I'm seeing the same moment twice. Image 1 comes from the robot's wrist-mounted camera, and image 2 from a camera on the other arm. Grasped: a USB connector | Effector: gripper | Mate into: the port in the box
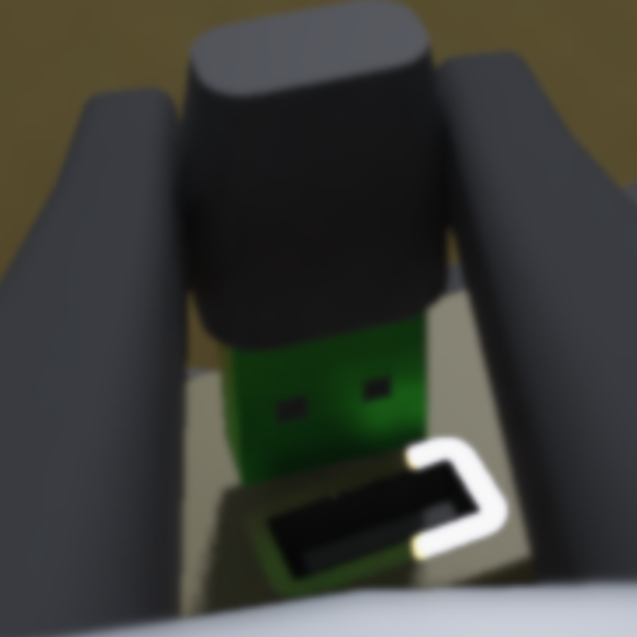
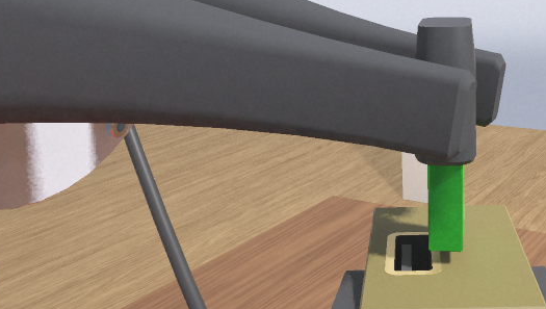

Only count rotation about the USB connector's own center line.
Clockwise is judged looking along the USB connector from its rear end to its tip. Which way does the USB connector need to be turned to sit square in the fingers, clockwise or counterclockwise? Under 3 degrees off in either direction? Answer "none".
clockwise

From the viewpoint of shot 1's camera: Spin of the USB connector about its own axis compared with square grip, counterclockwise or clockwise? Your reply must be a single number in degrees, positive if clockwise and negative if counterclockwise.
-12.8
